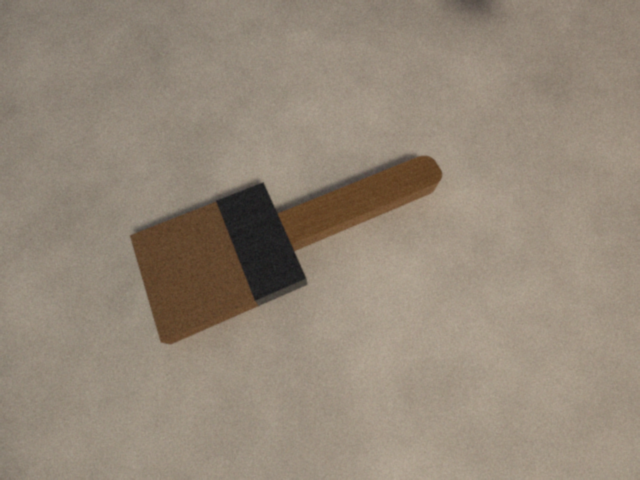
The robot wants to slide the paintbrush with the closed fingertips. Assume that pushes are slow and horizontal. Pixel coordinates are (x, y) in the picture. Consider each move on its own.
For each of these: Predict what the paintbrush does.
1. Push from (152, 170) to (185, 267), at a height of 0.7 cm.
It slides, and turns counterclockwise by about 20° (seen from above).
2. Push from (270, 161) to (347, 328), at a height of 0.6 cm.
It slides, and turns clockwise by about 60° (seen from above).
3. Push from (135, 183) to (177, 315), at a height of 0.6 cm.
It slides, and turns counterclockwise by about 35° (seen from above).
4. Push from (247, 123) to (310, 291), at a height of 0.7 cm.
It slides, and turns clockwise by about 40° (seen from above).
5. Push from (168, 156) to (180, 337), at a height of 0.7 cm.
It slides, and turns counterclockwise by about 40° (seen from above).
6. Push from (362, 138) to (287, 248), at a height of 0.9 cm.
It slides, and turns clockwise by about 20° (seen from above).
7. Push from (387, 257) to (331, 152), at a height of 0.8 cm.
It slides, and turns counterclockwise by about 35° (seen from above).
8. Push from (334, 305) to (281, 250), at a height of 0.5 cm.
It slides along with almost no turn.
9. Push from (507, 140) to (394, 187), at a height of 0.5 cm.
It slides along with almost no turn.
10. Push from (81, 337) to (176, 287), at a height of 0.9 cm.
It slides along with almost no turn.
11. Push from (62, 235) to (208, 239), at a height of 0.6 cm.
It slides along with almost no turn.
